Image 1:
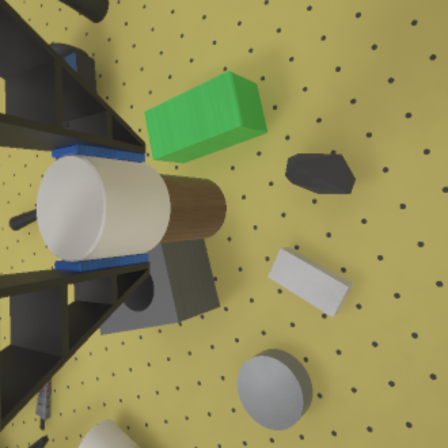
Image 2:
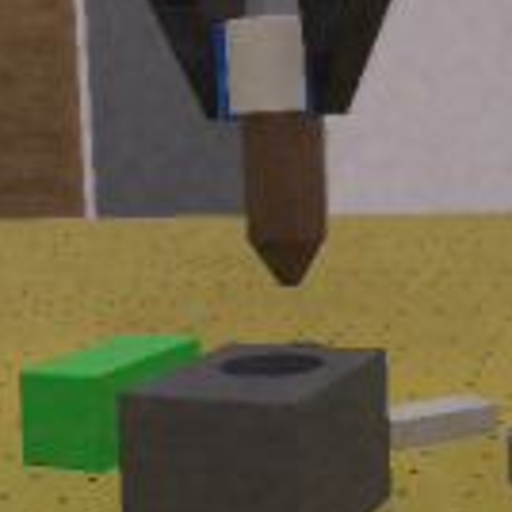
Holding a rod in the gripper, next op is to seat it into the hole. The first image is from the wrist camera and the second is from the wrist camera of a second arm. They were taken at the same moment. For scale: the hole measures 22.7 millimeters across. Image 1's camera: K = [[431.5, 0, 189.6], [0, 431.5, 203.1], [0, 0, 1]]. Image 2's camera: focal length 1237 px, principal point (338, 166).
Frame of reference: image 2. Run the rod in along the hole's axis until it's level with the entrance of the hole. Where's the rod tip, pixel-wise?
(291, 313)

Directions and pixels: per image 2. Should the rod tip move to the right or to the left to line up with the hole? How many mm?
Left, 5.2 mm

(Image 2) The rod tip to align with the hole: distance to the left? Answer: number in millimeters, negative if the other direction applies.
5.2

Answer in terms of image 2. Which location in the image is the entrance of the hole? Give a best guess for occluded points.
(271, 364)

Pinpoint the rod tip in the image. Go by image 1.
(220, 208)

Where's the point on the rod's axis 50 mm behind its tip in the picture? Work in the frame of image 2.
(279, 94)

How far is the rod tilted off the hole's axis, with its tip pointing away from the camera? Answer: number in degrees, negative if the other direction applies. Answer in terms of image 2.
-1

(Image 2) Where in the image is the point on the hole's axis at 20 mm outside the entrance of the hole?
(267, 271)

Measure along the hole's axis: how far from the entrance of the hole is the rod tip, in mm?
7.4 mm

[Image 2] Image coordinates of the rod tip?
(290, 285)

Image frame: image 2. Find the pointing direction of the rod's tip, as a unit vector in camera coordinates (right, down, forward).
[0.05, 1.00, 0.04]

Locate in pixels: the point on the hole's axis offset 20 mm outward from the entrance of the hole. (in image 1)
(102, 294)

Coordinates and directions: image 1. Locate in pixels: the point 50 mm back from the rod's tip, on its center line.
(124, 208)

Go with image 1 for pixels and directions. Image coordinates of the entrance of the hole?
(135, 286)

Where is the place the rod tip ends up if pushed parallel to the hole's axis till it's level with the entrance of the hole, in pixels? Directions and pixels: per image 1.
(230, 208)

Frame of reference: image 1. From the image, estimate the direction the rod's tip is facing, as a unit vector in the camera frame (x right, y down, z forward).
[0.59, 0.01, 0.81]

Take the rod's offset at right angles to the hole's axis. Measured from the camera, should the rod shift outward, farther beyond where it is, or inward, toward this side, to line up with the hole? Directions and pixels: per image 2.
Inward

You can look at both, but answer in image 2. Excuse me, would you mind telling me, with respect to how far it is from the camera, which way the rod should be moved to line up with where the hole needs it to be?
Nearer the camera

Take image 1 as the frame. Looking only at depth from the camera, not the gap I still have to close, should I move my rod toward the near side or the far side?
Toward the far side.

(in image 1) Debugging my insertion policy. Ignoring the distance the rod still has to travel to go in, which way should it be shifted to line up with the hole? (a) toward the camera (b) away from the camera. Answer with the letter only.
b

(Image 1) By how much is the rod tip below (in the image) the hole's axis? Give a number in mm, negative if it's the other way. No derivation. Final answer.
-26.3

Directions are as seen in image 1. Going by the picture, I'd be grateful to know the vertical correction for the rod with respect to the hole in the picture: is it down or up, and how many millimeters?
Down, 26.3 mm

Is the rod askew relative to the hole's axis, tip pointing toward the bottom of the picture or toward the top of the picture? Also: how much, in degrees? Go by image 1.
Down, 1°
